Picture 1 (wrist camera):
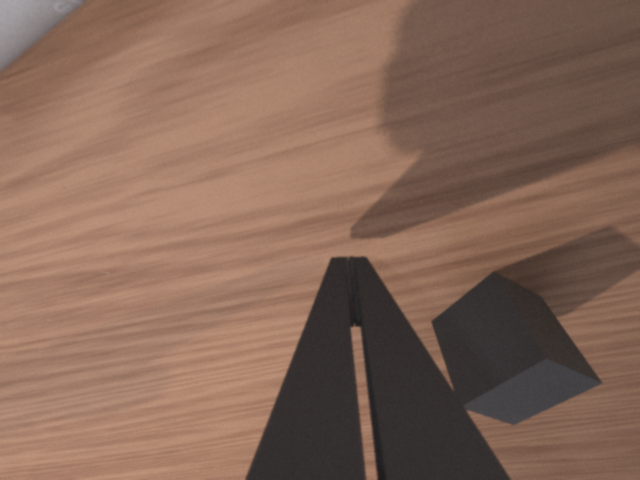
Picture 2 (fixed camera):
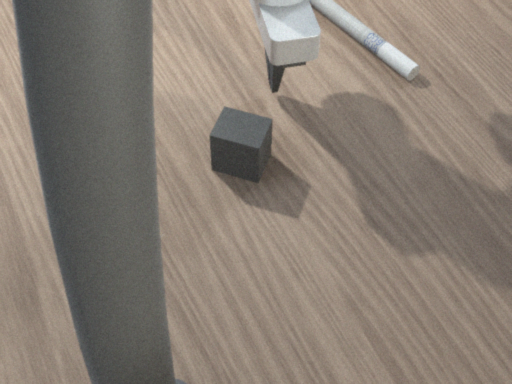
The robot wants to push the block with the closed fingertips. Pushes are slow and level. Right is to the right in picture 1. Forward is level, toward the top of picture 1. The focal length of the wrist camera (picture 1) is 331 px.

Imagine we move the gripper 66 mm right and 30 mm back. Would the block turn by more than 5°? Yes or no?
Yes

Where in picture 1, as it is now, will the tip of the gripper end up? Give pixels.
[486, 309]

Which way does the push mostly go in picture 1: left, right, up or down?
right

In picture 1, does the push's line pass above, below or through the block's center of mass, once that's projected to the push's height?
Above it
